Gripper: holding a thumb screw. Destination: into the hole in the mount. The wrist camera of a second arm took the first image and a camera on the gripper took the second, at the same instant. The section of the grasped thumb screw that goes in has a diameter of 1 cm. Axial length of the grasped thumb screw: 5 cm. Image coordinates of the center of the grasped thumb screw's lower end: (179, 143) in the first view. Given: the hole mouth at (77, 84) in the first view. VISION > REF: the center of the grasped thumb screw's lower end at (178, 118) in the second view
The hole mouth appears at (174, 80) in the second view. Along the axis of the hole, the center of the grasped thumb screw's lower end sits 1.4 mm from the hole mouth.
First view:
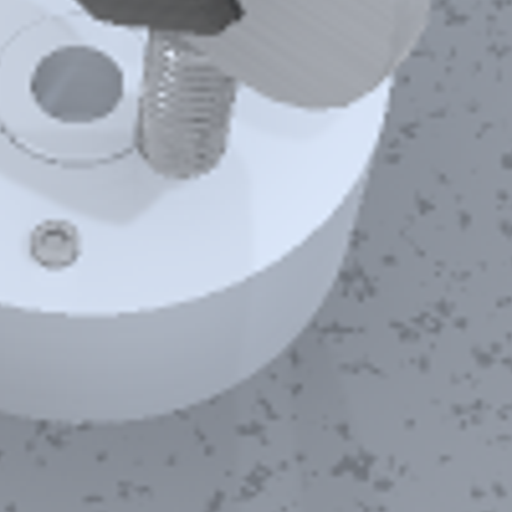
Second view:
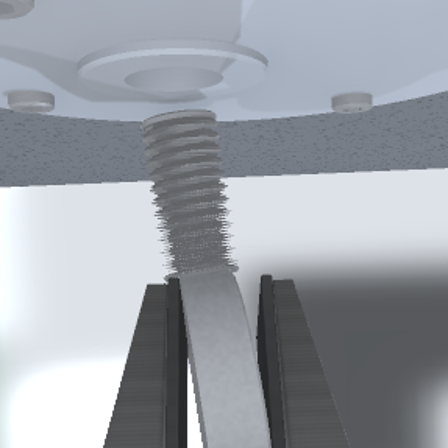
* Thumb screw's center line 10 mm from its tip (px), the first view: (189, 85)
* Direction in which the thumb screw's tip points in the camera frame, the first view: [-0.06, 0.53, 0.85]
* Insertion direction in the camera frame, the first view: [-0.01, 0.45, 0.89]
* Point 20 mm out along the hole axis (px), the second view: (183, 271)
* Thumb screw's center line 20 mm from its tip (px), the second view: (202, 275)
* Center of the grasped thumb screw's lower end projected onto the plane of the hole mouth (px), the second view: (177, 107)
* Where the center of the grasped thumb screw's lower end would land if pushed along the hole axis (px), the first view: (179, 150)

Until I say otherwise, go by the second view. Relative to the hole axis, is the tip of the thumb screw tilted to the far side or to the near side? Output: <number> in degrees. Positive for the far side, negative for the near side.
1

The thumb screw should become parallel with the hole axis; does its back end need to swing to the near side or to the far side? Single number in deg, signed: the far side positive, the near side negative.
1

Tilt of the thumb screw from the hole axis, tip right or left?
Left

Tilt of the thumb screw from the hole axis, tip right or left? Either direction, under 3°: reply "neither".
Left

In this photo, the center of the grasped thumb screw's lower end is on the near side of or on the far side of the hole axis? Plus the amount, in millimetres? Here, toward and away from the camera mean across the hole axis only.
13.9 mm to the far side

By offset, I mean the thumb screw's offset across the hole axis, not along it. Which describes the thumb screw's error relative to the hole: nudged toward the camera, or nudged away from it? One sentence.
It's nudged away from the camera.
